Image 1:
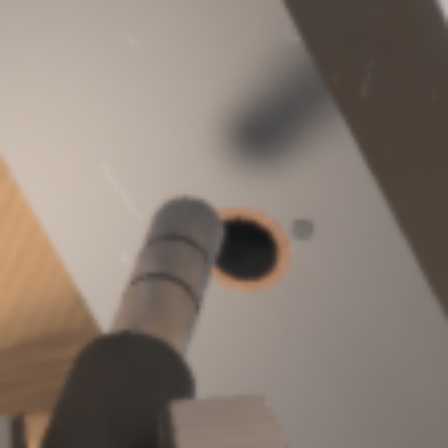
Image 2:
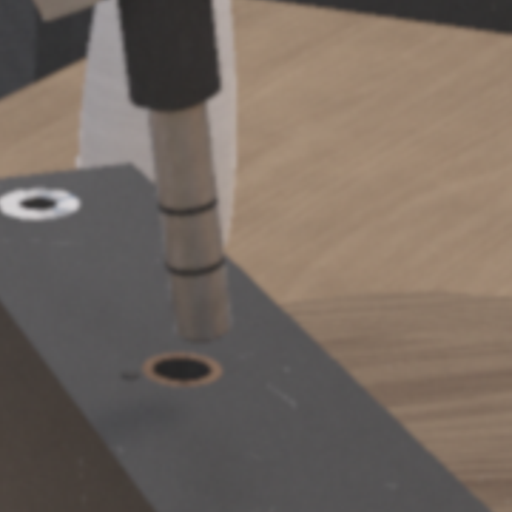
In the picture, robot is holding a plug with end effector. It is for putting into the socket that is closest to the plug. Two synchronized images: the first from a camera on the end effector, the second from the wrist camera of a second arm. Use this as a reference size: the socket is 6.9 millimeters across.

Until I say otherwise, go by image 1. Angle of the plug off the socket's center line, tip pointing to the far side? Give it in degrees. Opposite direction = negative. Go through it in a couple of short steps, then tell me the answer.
If it were straight, the plug would be seen about 32° from end-on
It's seen about 26° from end-on
Its tail end leans 32 - 26 = 6° to the near side, so its tip points to the far side
Final answer: 6
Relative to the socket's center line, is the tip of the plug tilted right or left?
left
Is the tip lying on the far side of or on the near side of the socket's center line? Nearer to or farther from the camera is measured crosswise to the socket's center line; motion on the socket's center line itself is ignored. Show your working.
Image 1: tip at (188, 224), socket at (242, 249)
Image 2: tip at (203, 334), socket at (181, 369)
Let g be the gap along the axis, d the offset away from image 1's camera, and s the offset to the right in image 1
s ≈ -5.3 mm
In image 1 it looks 0.2 mm out along the axis: 0.53 g + 0.85 d + 0.02 s = 0.2
In image 2 it looks 4.2 mm out along the axis: 0.9 g + 0.37 d + 0.23 s = 4.2
Solving: g = 7.9 mm, d = -4.6 mm
Final answer: near side
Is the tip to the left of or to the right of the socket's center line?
left
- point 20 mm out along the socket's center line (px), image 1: (182, 360)
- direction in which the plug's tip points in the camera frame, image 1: [0.29, -0.45, 0.84]
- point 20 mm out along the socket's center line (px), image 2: (189, 213)
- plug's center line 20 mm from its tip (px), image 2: (184, 175)
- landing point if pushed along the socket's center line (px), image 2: (200, 395)
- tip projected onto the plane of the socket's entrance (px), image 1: (212, 185)
